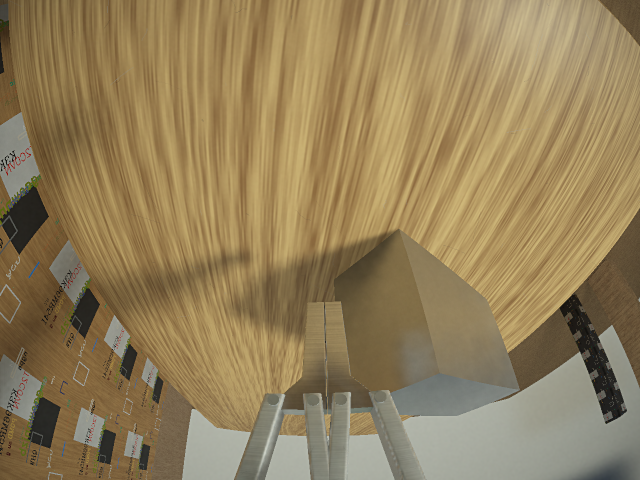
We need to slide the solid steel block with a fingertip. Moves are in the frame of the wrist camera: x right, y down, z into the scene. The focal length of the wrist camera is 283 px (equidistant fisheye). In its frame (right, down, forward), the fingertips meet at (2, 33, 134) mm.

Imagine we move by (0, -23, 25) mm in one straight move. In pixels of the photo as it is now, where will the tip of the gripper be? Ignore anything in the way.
(323, 257)

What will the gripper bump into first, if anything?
Nothing
